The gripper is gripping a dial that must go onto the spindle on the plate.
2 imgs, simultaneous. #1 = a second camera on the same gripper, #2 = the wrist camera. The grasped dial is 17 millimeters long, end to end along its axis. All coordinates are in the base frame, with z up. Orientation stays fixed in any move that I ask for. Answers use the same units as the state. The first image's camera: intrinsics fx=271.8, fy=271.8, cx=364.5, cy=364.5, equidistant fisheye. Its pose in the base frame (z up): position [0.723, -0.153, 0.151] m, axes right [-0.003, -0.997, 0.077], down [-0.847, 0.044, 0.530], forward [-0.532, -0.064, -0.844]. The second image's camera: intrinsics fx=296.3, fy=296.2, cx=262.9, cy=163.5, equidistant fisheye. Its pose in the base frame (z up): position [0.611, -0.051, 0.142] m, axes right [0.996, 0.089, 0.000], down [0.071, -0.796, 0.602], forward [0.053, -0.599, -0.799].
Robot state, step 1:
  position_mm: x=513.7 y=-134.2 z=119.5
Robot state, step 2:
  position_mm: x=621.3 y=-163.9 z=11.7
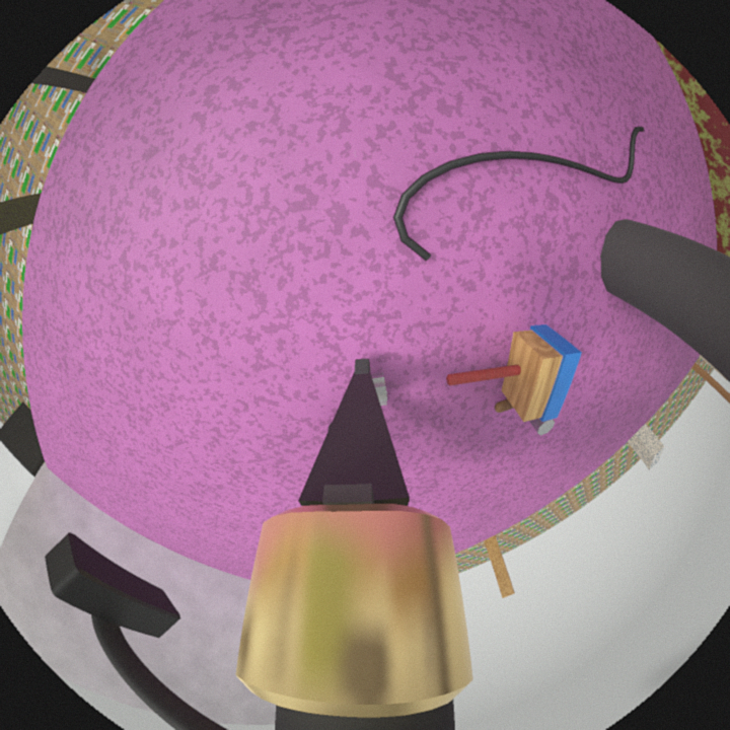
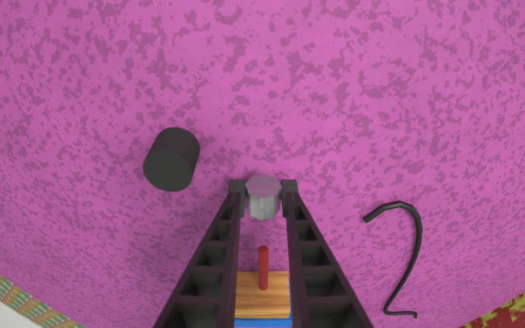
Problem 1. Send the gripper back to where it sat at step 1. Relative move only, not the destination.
x=-107.6 y=29.7 z=107.8
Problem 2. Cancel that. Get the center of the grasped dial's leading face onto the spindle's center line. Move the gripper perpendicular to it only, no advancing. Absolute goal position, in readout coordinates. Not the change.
x=621.3 y=-163.9 z=11.7
